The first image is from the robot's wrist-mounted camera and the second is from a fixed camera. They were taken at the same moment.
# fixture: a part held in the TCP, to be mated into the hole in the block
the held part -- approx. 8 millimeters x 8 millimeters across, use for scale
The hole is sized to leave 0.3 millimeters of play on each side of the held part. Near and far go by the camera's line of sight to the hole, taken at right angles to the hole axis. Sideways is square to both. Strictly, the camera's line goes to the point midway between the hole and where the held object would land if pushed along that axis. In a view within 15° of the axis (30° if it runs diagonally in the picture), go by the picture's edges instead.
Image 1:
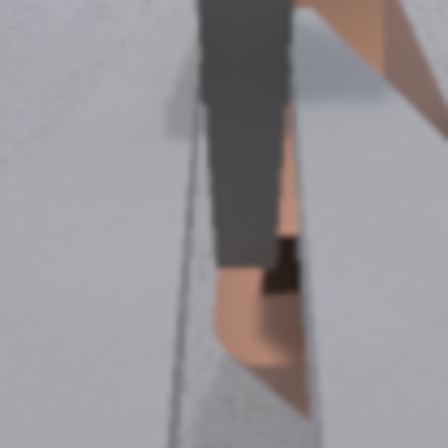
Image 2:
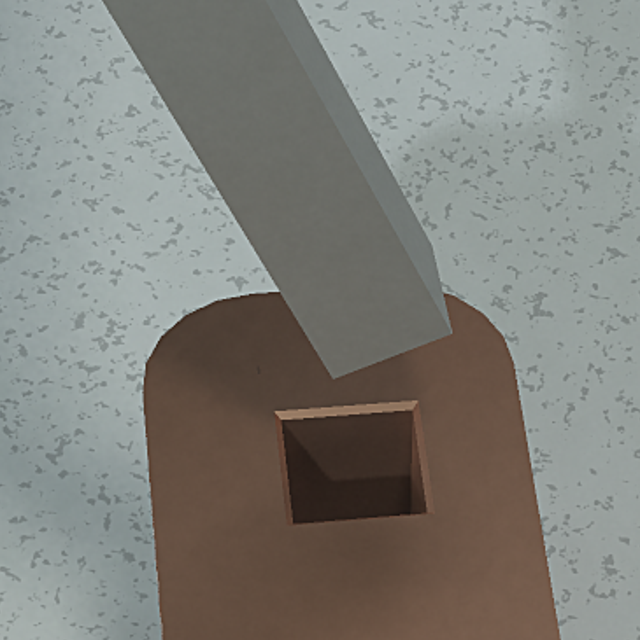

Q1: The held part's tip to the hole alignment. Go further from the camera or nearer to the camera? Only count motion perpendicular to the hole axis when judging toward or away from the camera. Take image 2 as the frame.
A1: Nearer
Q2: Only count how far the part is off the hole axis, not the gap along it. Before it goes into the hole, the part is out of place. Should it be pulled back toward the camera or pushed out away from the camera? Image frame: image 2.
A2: Pulled back
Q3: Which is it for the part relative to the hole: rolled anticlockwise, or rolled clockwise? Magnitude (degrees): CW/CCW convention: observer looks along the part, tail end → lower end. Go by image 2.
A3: 3 degrees anticlockwise
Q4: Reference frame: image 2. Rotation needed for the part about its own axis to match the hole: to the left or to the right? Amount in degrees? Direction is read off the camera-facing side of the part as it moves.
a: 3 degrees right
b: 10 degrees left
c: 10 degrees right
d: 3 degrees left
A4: d
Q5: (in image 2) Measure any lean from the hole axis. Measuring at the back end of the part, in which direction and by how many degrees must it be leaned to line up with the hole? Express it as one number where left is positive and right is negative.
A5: -22°
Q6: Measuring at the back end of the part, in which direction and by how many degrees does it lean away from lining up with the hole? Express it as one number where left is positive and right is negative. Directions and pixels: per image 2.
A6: +22°
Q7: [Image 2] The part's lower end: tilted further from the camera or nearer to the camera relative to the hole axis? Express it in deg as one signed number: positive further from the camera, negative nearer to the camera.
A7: -2
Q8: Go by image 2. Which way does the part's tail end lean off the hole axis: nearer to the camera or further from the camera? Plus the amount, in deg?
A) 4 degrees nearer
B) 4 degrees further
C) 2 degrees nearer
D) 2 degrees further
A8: D
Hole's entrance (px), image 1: [291, 263]
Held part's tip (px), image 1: [245, 241]
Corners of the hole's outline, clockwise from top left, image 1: [265, 239], [322, 233], [319, 289], [261, 294]
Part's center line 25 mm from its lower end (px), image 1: [245, 165]
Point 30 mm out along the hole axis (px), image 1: [210, 168]
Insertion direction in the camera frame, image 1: [0.36, 0.52, 0.77]
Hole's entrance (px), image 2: [353, 462]
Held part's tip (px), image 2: [383, 311]
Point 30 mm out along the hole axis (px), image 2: [352, 141]
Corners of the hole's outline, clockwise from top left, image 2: [281, 415], [412, 405], [427, 509], [293, 520]
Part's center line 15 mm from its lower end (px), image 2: [290, 152]
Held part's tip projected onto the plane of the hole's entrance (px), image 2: [382, 437]
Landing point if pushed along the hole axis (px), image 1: [277, 276]
